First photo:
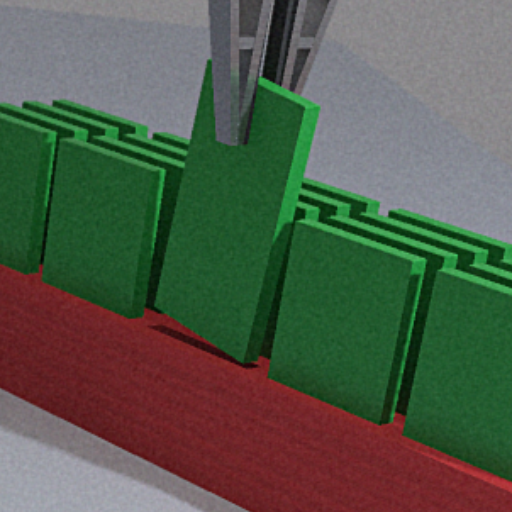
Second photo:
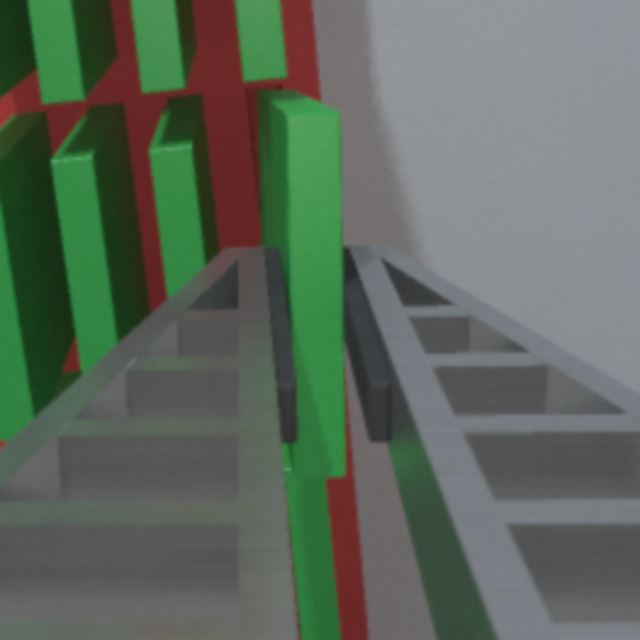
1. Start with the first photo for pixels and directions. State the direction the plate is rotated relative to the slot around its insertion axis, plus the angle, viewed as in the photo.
clockwise, 5°
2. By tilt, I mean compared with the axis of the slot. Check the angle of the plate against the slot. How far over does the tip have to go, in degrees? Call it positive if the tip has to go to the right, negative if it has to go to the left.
+3°
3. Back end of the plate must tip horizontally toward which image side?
Left
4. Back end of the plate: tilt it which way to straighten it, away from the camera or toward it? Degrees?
Away from the camera, 6°
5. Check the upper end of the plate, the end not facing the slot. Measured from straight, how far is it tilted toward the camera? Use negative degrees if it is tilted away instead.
6°
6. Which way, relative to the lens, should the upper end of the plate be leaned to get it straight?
Away from the lens
